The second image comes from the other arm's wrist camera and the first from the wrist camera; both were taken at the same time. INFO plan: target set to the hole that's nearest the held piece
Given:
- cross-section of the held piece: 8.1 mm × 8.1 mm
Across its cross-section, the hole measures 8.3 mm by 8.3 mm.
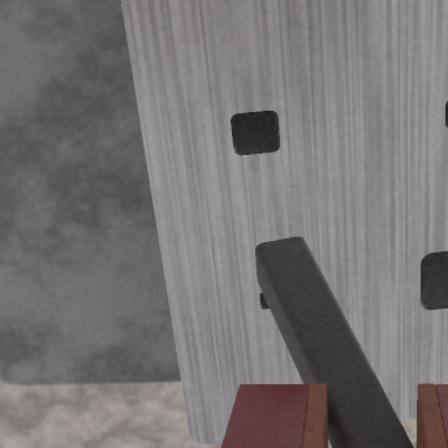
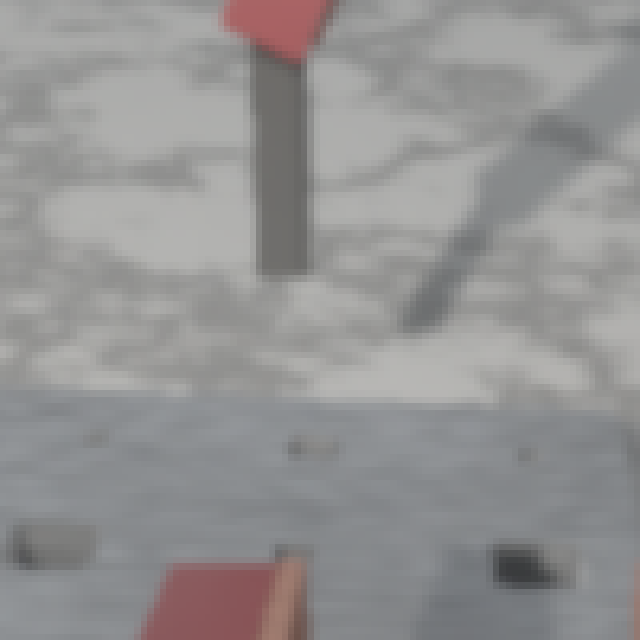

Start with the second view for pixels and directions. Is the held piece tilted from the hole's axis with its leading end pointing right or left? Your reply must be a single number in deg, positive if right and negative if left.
1

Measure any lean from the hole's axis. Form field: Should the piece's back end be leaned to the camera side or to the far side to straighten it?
The back end should be leaned 10° to the far side.

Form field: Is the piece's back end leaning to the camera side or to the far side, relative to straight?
The back end leans 10° to the camera side.

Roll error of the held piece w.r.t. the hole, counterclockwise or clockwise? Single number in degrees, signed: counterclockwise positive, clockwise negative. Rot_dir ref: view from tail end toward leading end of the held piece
-1

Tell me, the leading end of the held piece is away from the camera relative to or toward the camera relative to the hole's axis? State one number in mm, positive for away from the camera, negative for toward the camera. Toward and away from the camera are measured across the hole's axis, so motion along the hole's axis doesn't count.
-0.4

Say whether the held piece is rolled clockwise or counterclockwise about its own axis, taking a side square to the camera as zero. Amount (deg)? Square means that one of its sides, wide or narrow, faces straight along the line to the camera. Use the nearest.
Can't tell exactly from this view: probably between 55° clockwise and 3° counterclockwise. A closer look or another angle would help.

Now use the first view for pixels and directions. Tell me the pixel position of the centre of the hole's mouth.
[255, 133]

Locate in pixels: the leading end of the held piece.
[281, 260]

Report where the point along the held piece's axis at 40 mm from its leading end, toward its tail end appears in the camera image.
[362, 428]

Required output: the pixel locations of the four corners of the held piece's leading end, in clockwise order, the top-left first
[254, 244], [305, 234], [306, 276], [257, 286]

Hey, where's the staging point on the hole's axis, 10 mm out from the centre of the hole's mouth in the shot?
[260, 162]

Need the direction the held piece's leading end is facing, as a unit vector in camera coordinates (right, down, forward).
[-0.31, -0.61, 0.73]

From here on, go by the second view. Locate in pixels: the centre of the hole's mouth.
[313, 446]

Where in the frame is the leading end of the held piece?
[284, 265]

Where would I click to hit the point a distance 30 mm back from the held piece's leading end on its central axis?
[279, 90]

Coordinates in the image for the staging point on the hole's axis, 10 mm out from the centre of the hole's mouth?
[313, 392]

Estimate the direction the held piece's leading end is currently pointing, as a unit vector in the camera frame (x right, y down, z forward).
[-0.03, 0.79, 0.61]

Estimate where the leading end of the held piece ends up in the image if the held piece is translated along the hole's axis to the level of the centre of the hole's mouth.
[285, 447]

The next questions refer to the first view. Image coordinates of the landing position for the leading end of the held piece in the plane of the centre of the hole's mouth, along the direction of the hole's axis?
[262, 155]

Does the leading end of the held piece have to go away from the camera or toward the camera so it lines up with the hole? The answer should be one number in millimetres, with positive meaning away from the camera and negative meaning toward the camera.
-4.7

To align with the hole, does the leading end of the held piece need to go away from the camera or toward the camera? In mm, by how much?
toward, 4.7 mm

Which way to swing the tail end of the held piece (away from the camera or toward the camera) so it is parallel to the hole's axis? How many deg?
toward, 1°
